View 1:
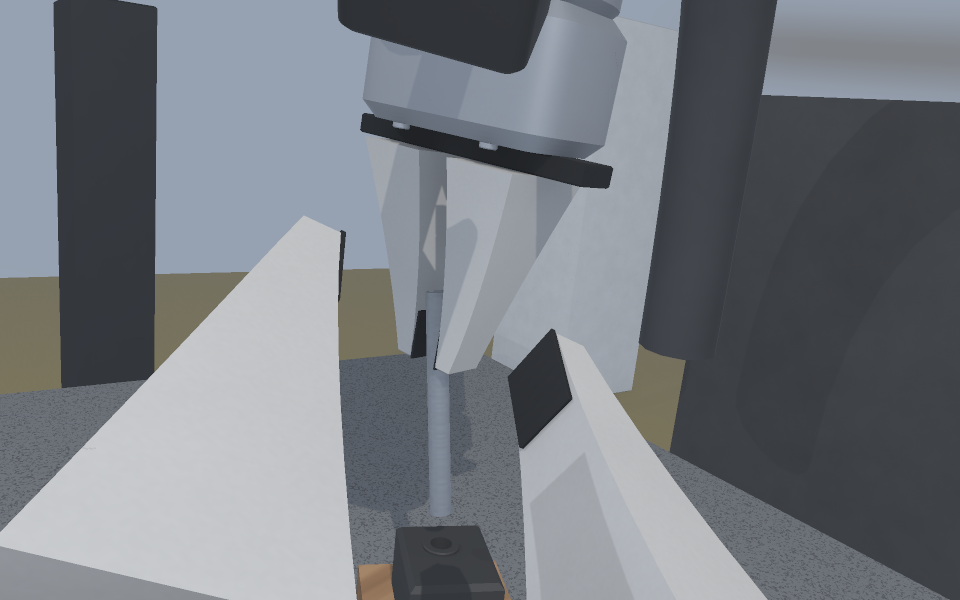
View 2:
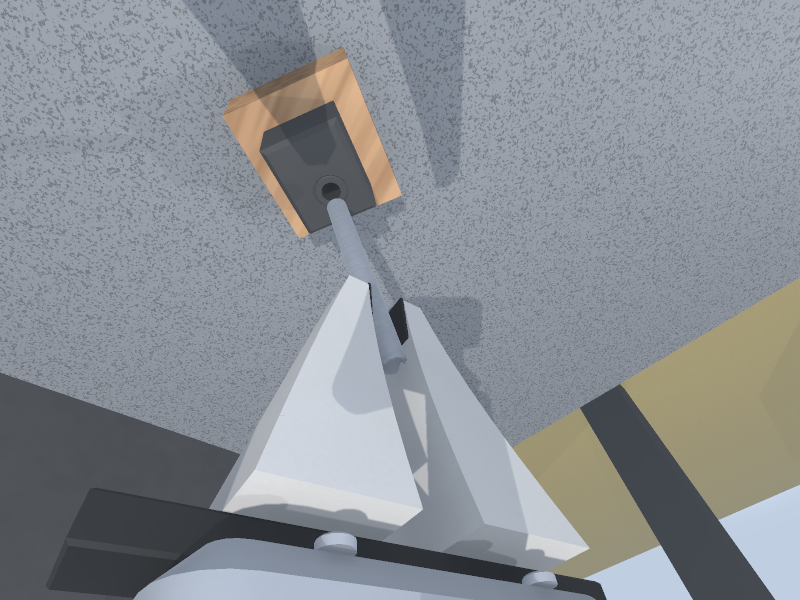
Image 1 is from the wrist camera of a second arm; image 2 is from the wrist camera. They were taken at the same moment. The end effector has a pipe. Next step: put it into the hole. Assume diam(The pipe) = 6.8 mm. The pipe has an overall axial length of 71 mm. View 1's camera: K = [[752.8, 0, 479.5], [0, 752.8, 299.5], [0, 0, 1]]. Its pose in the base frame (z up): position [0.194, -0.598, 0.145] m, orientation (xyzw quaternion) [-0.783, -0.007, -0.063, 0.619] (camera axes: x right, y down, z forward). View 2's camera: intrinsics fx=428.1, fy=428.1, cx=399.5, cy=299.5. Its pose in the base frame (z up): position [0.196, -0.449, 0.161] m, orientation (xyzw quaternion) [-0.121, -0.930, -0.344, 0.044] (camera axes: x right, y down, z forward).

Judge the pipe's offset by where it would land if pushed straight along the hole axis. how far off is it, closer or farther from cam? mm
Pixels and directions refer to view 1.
farther, 1.2 mm
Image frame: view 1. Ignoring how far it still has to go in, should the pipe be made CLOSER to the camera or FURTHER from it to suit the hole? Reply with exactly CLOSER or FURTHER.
CLOSER
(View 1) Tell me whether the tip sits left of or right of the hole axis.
left
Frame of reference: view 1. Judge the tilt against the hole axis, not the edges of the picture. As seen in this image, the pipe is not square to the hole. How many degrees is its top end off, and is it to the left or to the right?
7 degrees, to the left
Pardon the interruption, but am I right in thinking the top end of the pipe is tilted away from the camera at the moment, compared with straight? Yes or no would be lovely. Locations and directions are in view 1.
Yes
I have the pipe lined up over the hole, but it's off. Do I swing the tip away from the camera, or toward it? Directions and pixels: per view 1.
Away from the camera.
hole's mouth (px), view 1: (441, 543)
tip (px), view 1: (440, 512)
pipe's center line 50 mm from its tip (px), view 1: (437, 358)
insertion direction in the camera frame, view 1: [-0.11, 0.97, 0.23]
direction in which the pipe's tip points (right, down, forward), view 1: [0.01, 0.99, 0.13]
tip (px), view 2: (336, 207)
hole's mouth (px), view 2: (331, 191)
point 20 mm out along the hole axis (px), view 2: (333, 218)
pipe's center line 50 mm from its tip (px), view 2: (371, 304)
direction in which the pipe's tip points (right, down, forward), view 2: [-0.29, -0.67, 0.68]
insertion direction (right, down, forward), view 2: [-0.16, -0.63, 0.76]
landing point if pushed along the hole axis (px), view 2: (335, 194)
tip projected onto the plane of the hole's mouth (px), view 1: (437, 540)
